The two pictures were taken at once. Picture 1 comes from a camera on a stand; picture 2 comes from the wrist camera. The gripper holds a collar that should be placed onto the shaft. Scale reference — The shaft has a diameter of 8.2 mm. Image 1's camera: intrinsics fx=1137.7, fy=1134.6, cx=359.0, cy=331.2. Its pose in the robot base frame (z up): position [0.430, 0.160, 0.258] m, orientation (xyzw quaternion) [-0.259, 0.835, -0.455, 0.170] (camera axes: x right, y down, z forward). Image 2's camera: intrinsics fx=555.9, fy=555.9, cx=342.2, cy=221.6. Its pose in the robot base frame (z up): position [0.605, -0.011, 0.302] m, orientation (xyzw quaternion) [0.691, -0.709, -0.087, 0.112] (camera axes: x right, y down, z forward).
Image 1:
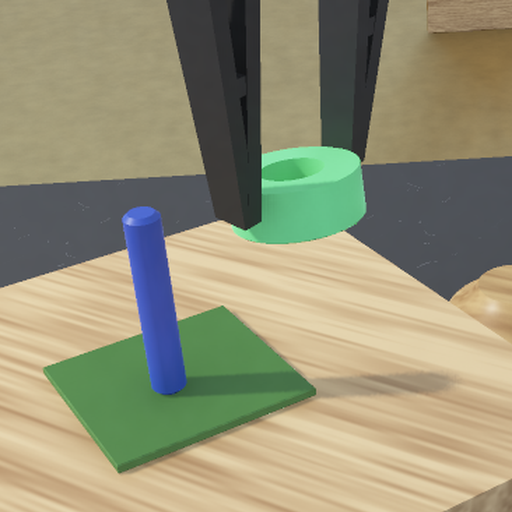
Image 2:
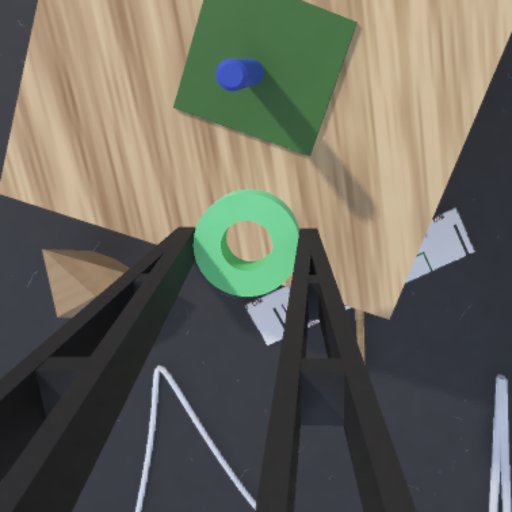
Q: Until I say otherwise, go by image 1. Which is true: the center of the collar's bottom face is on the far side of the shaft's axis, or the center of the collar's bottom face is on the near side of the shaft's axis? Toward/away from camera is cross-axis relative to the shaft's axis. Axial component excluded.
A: near side
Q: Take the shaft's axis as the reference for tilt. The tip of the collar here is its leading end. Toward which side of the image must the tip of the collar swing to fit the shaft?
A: Left
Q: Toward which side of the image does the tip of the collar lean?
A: Right
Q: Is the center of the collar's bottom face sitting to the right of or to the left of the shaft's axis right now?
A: right
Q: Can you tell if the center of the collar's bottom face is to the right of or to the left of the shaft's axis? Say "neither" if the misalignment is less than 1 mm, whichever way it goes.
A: right
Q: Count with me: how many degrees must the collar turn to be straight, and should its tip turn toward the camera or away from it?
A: 5 degrees, away from the camera.
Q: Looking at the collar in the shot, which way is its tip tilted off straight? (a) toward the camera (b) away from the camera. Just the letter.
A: a
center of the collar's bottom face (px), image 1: (299, 217)
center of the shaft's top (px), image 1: (140, 212)
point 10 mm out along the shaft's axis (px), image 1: (133, 169)
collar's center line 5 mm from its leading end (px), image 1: (295, 193)
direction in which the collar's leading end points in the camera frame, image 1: [0.12, 0.88, 0.45]
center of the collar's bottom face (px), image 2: (250, 237)
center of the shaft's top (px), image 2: (231, 75)
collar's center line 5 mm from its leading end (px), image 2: (248, 241)
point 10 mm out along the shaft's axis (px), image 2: (224, 76)
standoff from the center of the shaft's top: 7.8 mm
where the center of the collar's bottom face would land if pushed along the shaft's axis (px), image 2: (254, 229)
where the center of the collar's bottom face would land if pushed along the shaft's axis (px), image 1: (302, 253)
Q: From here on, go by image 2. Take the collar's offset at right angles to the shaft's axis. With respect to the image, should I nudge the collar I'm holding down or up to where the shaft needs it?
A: up
